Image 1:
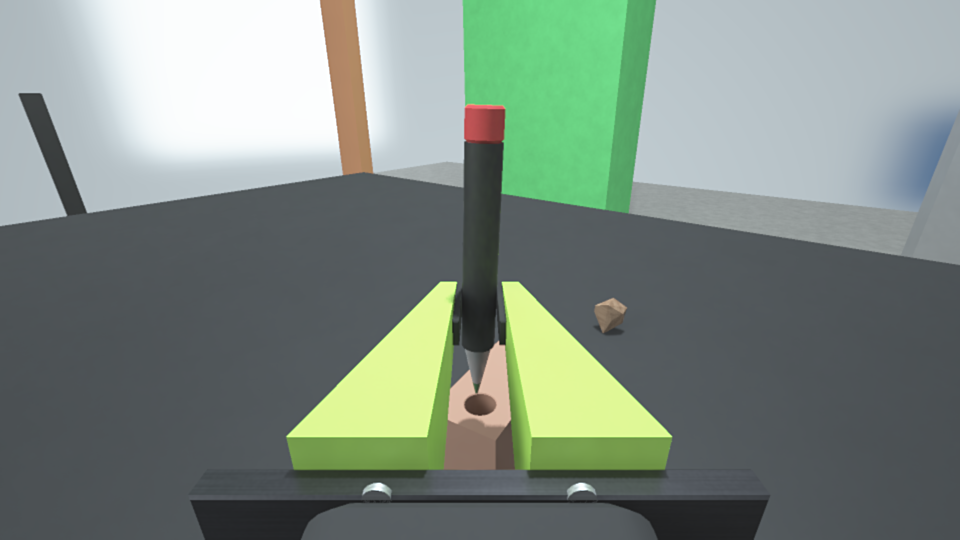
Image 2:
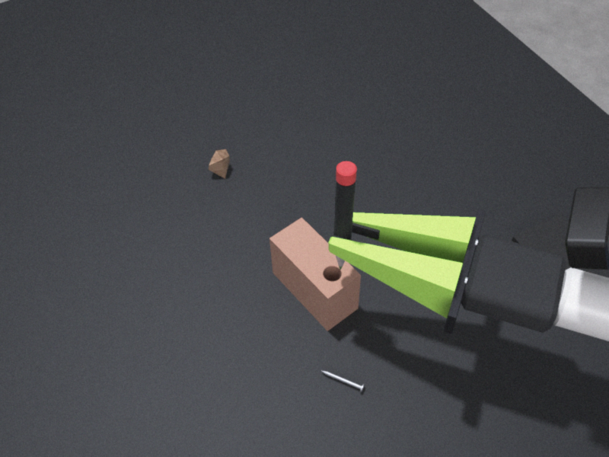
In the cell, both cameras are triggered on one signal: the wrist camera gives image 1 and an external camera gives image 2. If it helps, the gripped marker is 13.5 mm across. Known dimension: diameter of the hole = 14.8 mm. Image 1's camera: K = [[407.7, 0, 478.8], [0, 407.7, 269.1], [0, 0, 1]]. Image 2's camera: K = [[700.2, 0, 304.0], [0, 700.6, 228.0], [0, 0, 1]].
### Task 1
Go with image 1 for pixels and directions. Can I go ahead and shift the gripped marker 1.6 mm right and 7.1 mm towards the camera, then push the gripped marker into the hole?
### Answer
No. That move goes the wrong way. Swing the gripped marker's upper end 2 deg left, pivoting on its bottom. Shift the gripped marker 1.6 mm right and 7.1 mm away from the camera. Then slide it straight in.
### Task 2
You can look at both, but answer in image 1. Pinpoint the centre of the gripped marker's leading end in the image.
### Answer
[476, 392]
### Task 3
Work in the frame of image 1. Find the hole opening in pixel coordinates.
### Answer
[480, 403]
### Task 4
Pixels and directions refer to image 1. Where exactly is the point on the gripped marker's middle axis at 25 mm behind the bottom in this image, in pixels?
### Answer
[478, 342]
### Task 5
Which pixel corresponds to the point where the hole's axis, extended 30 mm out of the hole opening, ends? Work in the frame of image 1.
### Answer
[479, 347]
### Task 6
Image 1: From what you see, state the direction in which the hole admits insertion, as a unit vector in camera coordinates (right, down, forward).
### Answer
[0.01, 0.93, 0.38]
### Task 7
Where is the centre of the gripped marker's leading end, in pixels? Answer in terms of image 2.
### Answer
[340, 269]
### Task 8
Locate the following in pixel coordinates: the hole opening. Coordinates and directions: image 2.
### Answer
[332, 273]
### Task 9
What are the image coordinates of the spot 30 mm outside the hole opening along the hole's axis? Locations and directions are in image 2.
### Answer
[332, 252]
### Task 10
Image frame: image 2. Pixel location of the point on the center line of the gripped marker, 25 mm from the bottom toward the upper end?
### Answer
[341, 249]
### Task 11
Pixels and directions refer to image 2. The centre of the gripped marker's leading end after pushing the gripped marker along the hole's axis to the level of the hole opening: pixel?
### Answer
[340, 277]
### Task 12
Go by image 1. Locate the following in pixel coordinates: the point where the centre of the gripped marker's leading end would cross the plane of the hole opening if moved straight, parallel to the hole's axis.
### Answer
[476, 414]
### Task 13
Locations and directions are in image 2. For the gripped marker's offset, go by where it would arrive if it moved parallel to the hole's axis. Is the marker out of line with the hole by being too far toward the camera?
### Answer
Yes
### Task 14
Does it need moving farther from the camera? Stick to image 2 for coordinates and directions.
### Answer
Yes.
